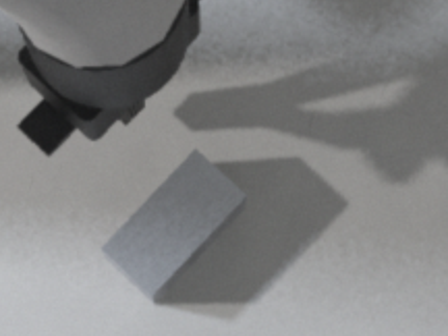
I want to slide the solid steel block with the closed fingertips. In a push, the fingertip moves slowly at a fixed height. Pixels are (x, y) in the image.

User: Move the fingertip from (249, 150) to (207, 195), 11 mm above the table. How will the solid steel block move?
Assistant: It slides along with almost no turn.
